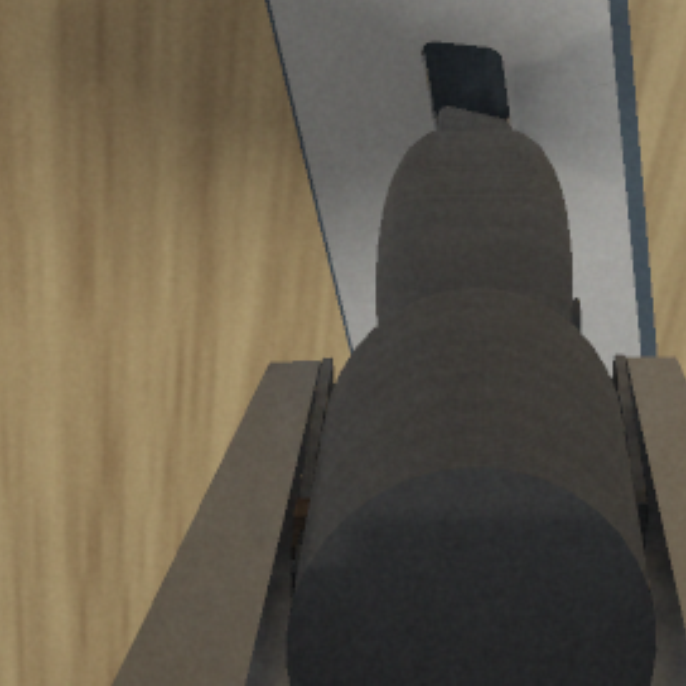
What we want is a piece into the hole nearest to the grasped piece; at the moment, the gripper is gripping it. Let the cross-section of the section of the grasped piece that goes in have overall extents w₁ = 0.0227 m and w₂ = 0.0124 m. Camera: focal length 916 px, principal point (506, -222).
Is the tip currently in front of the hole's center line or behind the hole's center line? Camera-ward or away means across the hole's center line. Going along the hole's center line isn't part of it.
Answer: behind
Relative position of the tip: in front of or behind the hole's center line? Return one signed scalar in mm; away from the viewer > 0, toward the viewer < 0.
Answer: 4.4
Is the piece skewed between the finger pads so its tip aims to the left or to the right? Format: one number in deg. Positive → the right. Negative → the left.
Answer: 0
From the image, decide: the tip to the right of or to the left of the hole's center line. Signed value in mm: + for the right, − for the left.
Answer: 1.4
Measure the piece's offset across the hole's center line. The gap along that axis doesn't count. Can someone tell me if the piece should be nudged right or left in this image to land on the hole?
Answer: It should be nudged left.
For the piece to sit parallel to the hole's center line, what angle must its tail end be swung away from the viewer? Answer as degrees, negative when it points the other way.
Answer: 6
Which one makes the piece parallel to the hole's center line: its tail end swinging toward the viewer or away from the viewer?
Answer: away
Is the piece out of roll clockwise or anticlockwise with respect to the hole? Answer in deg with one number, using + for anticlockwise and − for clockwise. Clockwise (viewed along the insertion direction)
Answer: -8
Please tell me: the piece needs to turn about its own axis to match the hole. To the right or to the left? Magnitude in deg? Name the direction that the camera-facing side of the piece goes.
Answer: 8° left
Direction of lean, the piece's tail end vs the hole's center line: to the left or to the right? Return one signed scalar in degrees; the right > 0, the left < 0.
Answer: 0
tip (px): (475, 162)
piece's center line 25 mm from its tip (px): (474, 274)
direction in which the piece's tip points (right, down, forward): [-0.03, -0.23, 0.97]
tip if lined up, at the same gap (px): (467, 141)
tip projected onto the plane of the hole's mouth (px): (475, 114)
